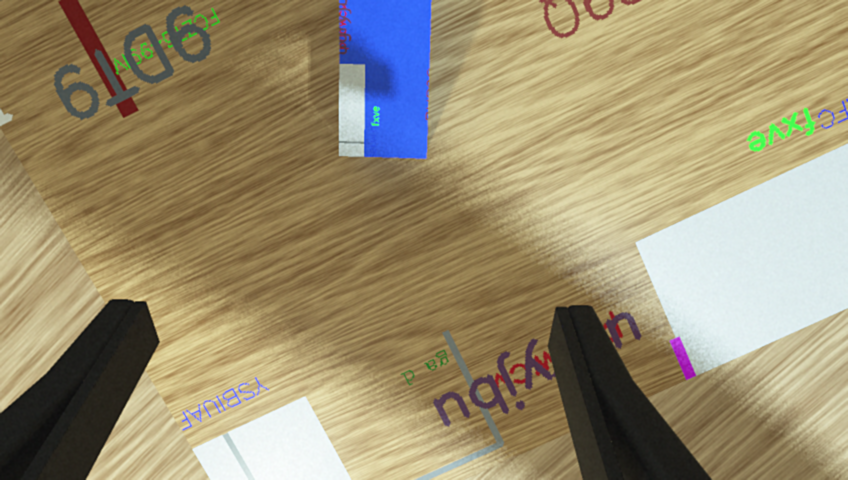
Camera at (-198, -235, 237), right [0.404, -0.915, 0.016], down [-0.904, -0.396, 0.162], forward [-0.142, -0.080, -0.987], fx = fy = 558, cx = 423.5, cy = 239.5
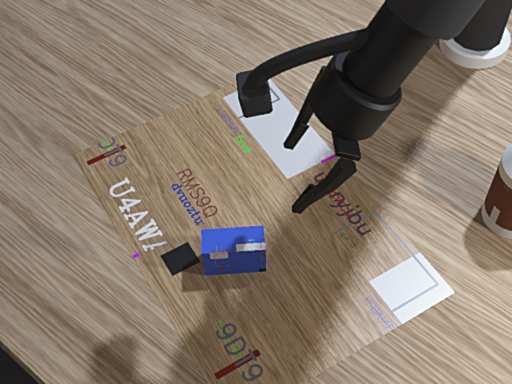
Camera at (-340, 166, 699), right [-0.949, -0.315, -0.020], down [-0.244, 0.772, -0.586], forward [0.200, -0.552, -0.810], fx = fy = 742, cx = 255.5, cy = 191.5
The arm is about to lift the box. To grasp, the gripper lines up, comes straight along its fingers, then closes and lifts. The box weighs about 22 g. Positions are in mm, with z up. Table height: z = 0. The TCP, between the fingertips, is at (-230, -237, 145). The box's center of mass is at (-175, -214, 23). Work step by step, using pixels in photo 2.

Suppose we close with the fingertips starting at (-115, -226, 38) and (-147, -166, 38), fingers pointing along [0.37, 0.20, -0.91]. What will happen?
Open fingertips: (184, 219) and (192, 273)
Their height above the table: 38 mm
Way in: clear.
Between the pads: nothing. They close 3 mm to the side of it.
Answer: The fingers miss it, and close on air.
